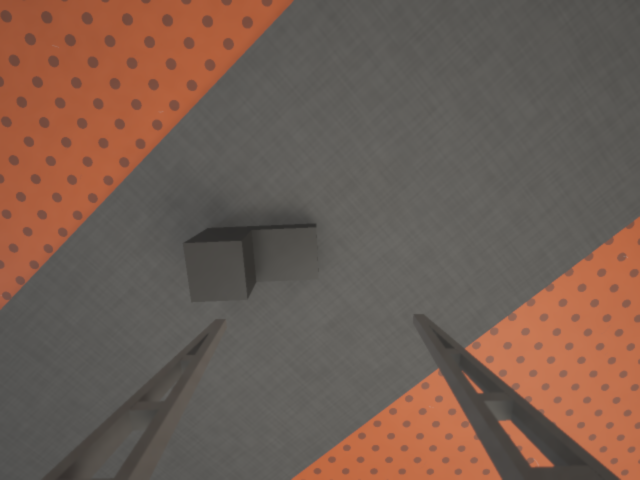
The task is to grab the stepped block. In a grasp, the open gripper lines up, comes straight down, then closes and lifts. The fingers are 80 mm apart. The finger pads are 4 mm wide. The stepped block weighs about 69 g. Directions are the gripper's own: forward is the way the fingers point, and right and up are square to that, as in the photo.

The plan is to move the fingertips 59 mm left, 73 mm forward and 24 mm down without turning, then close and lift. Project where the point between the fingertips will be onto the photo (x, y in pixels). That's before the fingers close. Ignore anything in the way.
(230, 303)

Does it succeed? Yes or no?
No

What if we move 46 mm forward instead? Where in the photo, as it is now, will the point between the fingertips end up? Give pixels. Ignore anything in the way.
(319, 282)

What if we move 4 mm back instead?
(320, 325)

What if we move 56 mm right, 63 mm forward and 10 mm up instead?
(410, 254)

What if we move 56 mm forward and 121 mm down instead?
(322, 444)

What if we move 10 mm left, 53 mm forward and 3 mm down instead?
(302, 283)

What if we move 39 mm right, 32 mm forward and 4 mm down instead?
(394, 297)

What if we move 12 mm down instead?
(320, 346)

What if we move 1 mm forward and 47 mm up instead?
(317, 212)
